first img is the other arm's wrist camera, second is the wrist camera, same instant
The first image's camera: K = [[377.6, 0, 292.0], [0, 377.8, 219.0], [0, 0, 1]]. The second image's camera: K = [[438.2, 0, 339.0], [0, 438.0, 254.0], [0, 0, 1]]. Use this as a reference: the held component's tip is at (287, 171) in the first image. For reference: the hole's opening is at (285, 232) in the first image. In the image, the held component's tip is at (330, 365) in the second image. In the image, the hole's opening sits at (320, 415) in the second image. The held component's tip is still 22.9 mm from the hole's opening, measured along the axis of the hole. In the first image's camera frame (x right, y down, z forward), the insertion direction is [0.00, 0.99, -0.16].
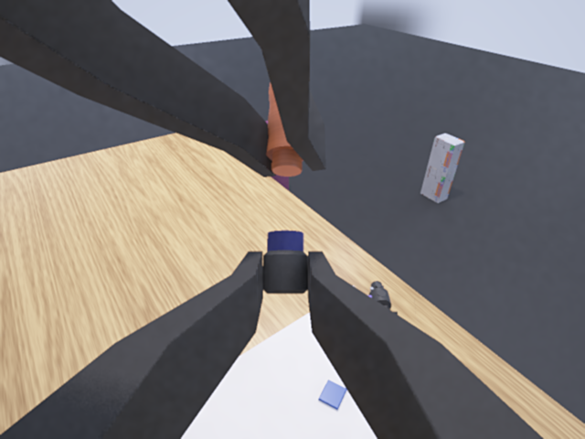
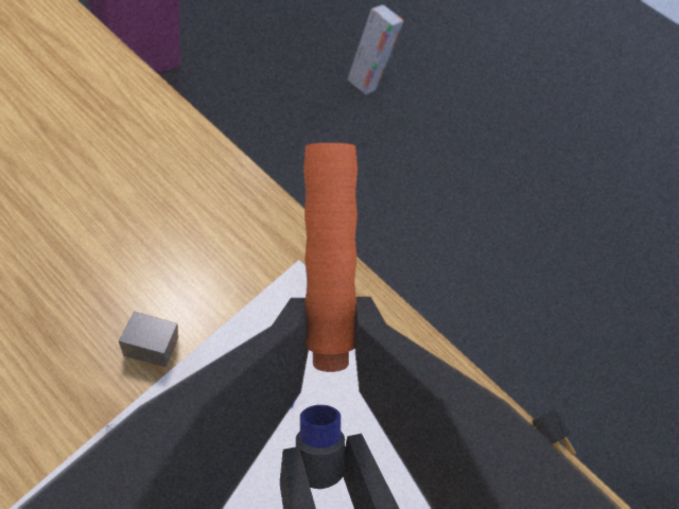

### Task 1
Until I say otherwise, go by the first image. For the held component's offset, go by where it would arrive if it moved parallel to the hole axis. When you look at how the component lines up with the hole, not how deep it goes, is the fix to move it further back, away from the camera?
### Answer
Yes
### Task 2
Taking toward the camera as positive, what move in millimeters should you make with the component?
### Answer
-9 mm
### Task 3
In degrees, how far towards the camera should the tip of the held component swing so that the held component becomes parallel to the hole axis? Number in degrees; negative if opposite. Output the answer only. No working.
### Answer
-5.5
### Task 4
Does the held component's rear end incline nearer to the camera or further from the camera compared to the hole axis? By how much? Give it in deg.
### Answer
5.5 degrees further
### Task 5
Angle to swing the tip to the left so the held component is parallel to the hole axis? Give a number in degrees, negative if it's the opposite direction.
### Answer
-1.0
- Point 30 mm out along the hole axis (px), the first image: (285, 160)
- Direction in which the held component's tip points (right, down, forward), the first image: [-0.02, 0.97, -0.26]
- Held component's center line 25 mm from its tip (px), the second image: (330, 289)
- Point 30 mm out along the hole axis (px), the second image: (321, 335)
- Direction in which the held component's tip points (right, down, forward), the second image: [0.00, 0.99, 0.12]
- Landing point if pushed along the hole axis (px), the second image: (329, 428)
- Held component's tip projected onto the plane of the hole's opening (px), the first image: (286, 229)
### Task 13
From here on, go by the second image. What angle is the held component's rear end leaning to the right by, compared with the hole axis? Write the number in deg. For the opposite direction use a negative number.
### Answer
-0.8
